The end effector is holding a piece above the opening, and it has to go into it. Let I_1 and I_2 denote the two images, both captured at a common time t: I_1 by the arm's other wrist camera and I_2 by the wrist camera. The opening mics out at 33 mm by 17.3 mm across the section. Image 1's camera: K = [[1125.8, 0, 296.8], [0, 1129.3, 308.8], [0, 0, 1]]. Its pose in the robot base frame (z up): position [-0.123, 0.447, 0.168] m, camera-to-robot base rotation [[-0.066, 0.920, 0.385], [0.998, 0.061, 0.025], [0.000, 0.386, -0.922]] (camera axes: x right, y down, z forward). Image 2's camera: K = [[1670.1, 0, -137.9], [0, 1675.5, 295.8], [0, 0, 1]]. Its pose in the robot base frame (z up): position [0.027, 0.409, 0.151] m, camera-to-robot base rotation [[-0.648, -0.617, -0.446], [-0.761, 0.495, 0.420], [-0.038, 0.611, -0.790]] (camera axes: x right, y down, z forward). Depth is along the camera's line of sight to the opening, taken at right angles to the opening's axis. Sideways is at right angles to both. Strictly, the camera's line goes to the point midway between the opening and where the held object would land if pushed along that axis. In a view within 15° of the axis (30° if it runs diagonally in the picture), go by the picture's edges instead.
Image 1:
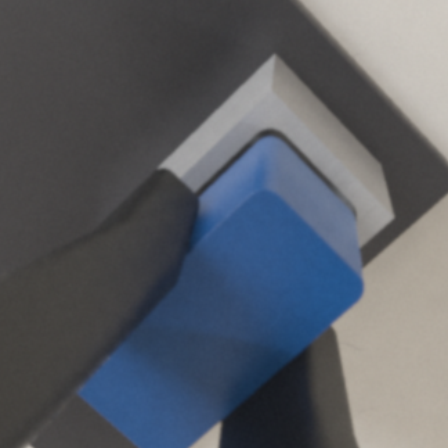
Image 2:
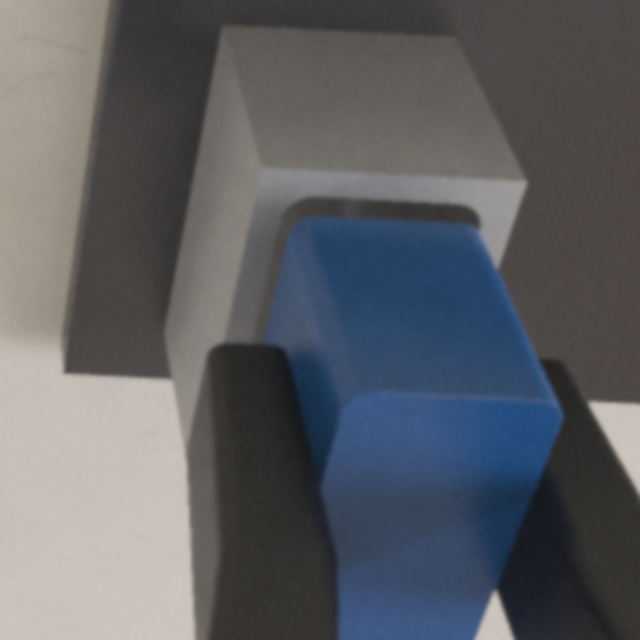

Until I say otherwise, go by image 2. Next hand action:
It's lined up and straight, so guide it straight in.
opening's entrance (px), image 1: [226, 255]
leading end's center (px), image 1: [225, 261]
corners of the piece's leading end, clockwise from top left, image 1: [92, 299], [271, 128], [362, 223], [184, 382]
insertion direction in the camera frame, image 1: [0.00, -0.39, 0.92]
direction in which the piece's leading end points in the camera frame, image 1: [0.01, -0.38, 0.92]
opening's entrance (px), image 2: [346, 348]
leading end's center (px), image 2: [349, 365]
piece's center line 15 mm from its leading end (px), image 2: [386, 481]
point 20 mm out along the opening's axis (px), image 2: [392, 504]
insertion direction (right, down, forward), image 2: [0.04, -0.61, 0.79]
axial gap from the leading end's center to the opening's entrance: 0.002 m
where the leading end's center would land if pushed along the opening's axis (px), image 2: [344, 348]
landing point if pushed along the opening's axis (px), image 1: [226, 255]
